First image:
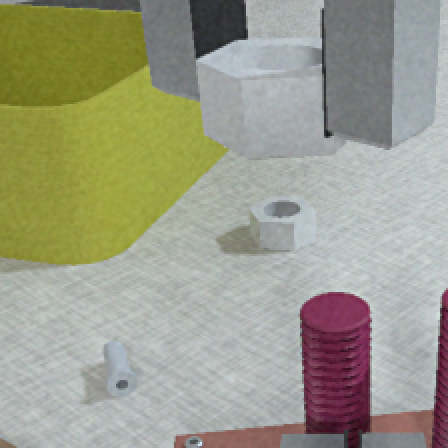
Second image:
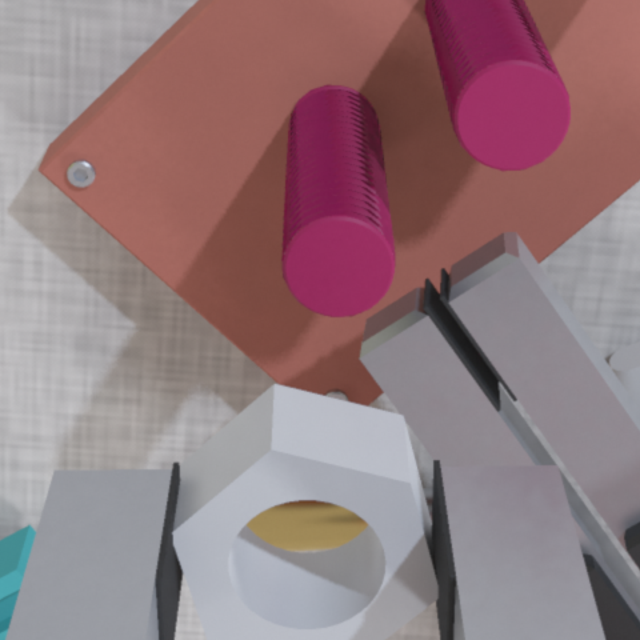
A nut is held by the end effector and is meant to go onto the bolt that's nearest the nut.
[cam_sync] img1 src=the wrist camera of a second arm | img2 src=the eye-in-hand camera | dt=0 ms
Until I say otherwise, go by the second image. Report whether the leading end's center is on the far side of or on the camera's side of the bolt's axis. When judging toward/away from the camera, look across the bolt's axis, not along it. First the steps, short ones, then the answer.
The second image: leading end at (307, 492), bolt at (339, 268)
The first image: leading end at (286, 131), bolt at (335, 309)
Let g be the gap along the axis, d the offset away from the second image's camera, and s the offset to the right in the second image
s ≈ -4.3 mm
In the second image it looks 25.2 mm out along the axis: 0.43 g + 0.9 d + 0.02 s = 25.2
In the first image it looks 32.9 mm out along the axis: 0.84 g - 0.43 d - 0.33 s = 32.9
Solving: g = 41.7 mm, d = 8.2 mm
=> Far side
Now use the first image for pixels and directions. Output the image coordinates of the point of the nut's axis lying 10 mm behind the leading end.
(283, 77)
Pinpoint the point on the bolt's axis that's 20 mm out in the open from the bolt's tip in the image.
(333, 226)
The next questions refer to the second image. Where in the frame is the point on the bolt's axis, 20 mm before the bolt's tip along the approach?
(341, 338)
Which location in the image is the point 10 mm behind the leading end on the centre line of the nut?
(307, 545)
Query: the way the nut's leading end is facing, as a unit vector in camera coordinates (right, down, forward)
[-0.01, -0.40, 0.92]
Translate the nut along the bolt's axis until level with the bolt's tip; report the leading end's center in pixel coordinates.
(308, 322)
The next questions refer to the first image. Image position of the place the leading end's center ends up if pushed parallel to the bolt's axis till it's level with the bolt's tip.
(296, 320)
